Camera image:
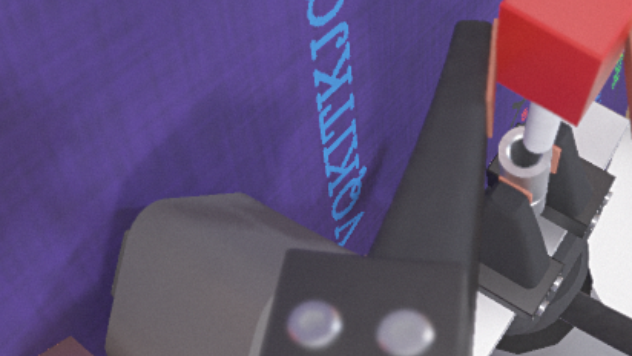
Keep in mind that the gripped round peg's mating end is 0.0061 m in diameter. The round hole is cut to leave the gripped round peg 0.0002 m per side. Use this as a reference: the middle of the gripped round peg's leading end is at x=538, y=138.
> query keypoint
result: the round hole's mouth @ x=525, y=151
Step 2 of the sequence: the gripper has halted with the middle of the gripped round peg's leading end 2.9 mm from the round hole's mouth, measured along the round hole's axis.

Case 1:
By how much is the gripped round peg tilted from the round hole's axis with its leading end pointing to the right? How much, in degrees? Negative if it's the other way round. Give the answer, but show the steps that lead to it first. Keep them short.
Leading end at x=538, y=138
30 mm back along its center line: x=557, y=70
If it were straight, that would be at x=542, y=81
The difference has a component of 14.0 px to the right
At about 6.24 px/mm, that's 14.0 / 6.24 = 2.2 mm
Its rear end leans asin(2.2 / 30) = 4° that way, so its leading end points to the left
=> -4
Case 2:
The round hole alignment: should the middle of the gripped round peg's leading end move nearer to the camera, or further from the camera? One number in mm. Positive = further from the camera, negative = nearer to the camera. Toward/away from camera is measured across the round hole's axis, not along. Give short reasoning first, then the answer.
Leading end at x=538, y=138, round hole at x=525, y=151
Gap along the axis ≈ 2.9 mm
Pushed straight in, it lands at x=537, y=143
Its miss has a component of 9.1 px further from the camera
Scale that way ≈ 4.74 px/mm
Offset = 9.1 / 4.74 = 1.9 mm
=> -1.9
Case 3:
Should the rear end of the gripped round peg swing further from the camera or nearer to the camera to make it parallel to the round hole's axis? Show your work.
Leading end at x=538, y=138
30 mm back along its center line: x=557, y=70
If it were straight, that would be at x=542, y=81
The difference has a component of 12.3 px further from the camera
At about 5.74 px/mm, that's 12.3 / 5.74 = 2.1 mm
Its rear end leans asin(2.1 / 30) = 4° that way, so its leading end points nearer to the camera
=> Nearer
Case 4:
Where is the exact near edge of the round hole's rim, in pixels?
x=524, y=166
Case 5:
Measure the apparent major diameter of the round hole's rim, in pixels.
32 px
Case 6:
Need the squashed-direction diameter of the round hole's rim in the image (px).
30 px
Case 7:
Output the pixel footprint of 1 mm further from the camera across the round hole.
4.8
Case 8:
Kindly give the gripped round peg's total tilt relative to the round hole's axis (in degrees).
6°
